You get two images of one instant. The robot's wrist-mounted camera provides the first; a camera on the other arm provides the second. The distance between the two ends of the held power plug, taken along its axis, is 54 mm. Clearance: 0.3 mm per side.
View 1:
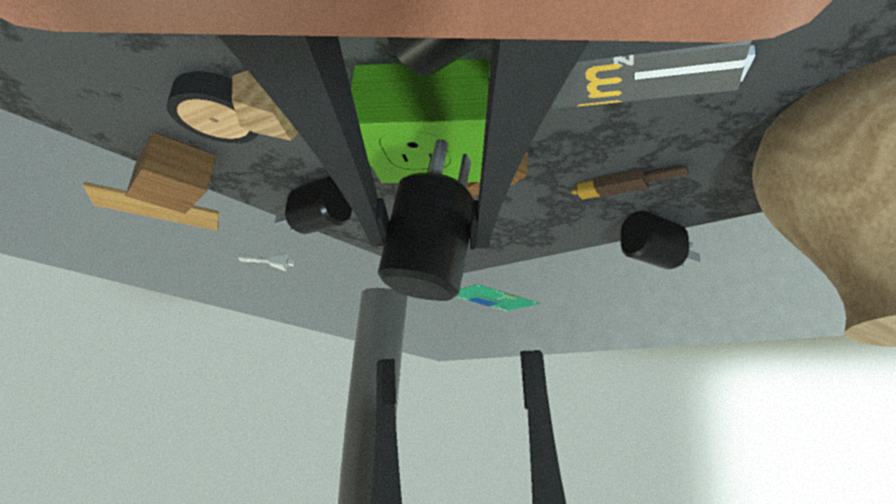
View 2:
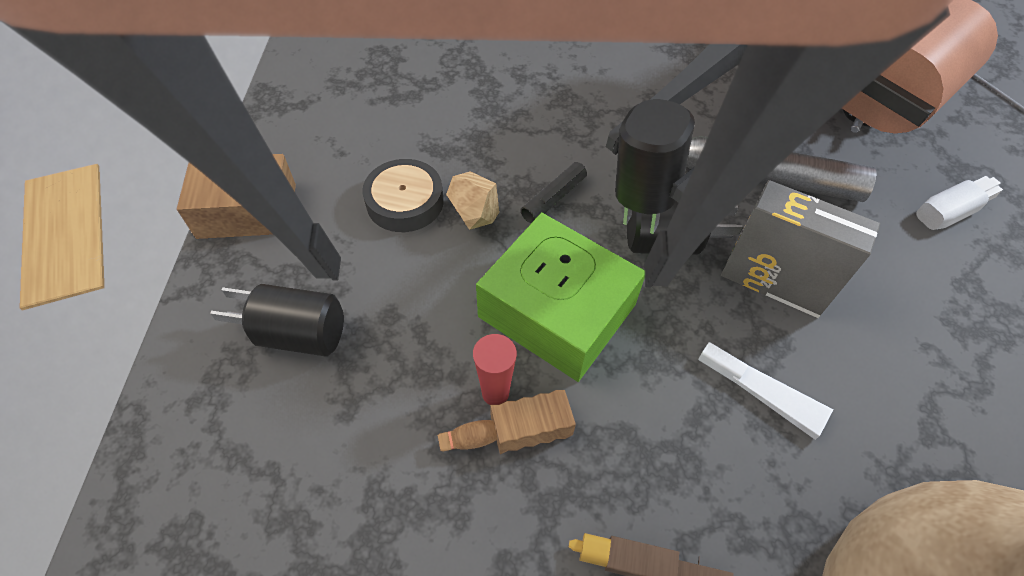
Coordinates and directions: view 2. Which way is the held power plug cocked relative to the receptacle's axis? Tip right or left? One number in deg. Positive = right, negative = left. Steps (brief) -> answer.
Tip at (644, 216)
50 mm back along its center line: (656, 129)
If it were straight, that would be at (669, 134)
The difference has a component of 13.0 px left
At about 2.62 px/mm, that's 13.0 / 2.62 = 5.0 mm
Its tail end leans asin(5.0 / 50) = 6° that way, so its tip points right
Answer: 6
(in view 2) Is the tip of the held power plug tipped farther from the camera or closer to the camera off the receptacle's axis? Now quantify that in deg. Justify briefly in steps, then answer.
If it were straight, the held power plug would be seen about 41° from end-on
It's seen about 43° from end-on
Its tail end leans 43 - 41 = 2° farther from the camera, so its tip points closer to the camera
Answer: Closer, 2°
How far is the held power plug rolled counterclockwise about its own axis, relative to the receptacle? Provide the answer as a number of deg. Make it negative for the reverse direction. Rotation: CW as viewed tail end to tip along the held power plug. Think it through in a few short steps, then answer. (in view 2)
Across its tip, its midline runs from (630, 212) to (659, 221)
Matched to the receptacle, that would run from (631, 210) to (659, 223)
So it's rolled about 8° counterclockwise
Answer: 8
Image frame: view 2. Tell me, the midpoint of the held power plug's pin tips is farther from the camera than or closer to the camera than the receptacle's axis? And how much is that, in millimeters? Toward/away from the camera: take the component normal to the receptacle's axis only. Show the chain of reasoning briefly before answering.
View 2: tip at (644, 216), receptacle at (558, 267)
View 1: tip at (447, 150), receptacle at (415, 151)
Let g be the gap along the axis, d the offset away from view 2's camera, and s the offset to the right in view 2
s ≈ 33.8 mm
In view 2 it looks 27.4 mm out along the axis: 0.57 g + 0.81 d - 0.08 s = 27.4
In view 1 it looks -2.2 mm out along the axis: 0.87 g - 0.38 d - 0.31 s = -2.2
Solving: g = 19.7 mm, d = 23.3 mm
Answer: Farther, 23.3 mm
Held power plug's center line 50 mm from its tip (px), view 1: (420, 277)
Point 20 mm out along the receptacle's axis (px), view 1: (411, 192)
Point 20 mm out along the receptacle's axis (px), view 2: (561, 241)
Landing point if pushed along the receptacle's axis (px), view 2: (637, 243)
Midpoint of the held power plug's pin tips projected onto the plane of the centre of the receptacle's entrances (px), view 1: (451, 104)
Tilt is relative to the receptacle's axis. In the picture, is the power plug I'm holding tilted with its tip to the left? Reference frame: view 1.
No
